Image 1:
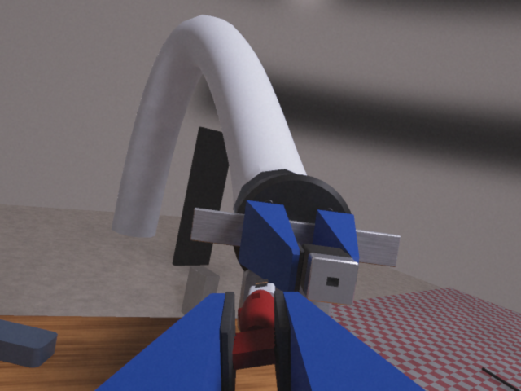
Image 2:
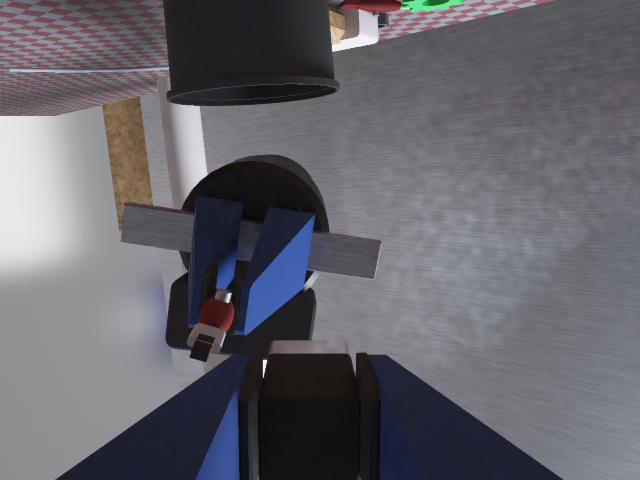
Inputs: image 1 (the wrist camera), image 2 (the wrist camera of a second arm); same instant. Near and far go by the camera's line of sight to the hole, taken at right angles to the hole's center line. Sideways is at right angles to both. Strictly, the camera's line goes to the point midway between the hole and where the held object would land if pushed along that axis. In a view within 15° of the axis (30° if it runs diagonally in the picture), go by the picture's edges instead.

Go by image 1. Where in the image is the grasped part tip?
(262, 283)
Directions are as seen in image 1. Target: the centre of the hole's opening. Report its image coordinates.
(332, 281)
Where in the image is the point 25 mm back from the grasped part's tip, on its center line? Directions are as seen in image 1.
(259, 307)
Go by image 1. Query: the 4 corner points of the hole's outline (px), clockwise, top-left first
(327, 276), (339, 278), (338, 287), (326, 285)
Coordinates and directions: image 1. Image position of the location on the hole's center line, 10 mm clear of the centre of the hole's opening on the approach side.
(340, 291)
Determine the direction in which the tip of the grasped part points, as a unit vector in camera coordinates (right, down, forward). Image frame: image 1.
[0.05, 0.01, 1.00]
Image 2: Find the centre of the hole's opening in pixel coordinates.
(309, 374)
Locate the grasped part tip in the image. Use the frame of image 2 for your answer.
(199, 354)
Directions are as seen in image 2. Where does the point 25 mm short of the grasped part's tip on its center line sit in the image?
(214, 321)
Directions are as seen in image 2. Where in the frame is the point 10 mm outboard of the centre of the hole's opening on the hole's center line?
(309, 354)
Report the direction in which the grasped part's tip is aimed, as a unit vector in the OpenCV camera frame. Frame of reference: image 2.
[0.07, 0.09, -0.99]
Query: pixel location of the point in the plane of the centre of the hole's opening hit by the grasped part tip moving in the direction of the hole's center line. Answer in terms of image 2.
(194, 362)
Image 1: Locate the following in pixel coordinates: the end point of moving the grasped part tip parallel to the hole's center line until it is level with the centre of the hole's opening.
(262, 280)
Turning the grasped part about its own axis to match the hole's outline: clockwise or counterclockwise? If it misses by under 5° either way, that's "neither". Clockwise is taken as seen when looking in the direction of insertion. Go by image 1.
clockwise
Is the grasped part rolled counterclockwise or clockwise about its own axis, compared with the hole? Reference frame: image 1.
counterclockwise
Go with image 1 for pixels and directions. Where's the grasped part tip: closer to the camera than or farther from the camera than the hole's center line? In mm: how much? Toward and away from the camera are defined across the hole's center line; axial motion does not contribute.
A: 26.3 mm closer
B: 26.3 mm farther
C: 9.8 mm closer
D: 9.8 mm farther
C
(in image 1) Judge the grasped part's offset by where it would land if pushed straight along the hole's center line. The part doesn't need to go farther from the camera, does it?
Yes, it does.
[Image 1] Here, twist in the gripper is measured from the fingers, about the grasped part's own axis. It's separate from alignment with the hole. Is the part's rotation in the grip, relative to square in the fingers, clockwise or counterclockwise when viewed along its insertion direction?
Counterclockwise
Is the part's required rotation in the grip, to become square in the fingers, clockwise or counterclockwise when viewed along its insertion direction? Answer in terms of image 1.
Clockwise
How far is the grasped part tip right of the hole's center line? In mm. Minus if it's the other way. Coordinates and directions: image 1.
-20.0
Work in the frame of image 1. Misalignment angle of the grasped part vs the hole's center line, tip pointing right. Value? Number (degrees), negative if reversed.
2
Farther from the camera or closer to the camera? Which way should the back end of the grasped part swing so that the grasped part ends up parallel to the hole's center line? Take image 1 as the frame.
farther
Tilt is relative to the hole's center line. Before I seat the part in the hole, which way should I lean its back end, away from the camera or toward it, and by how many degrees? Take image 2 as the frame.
Toward the camera, by 4 degrees.
